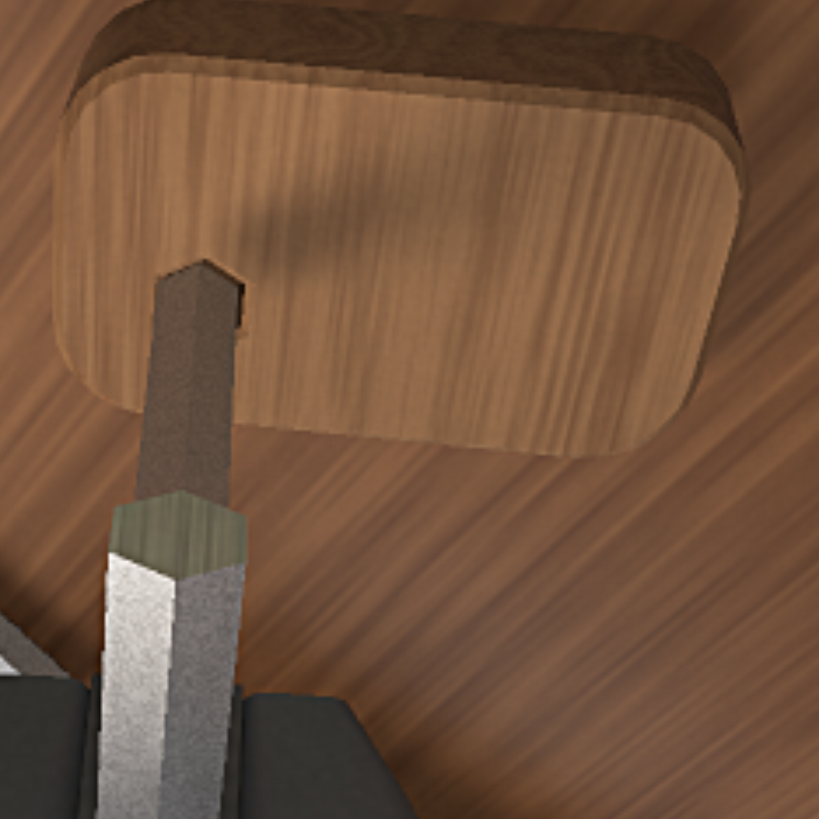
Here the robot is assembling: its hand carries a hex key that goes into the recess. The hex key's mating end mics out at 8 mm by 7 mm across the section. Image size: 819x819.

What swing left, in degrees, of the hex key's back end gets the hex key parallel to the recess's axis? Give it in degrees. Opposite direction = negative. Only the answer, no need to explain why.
3
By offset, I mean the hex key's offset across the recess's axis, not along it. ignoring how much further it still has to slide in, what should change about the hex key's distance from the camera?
make it farther
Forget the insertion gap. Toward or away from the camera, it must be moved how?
Away from the camera
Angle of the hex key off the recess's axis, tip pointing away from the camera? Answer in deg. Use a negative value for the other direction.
1
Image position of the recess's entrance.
(202, 305)
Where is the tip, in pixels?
(196, 303)
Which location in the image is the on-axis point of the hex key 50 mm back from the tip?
(169, 660)
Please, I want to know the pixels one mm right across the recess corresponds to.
10.9
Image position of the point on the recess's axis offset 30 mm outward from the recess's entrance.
(168, 488)
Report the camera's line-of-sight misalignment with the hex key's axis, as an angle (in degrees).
28°
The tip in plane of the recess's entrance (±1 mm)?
no
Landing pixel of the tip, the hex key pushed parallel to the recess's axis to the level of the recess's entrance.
(203, 265)
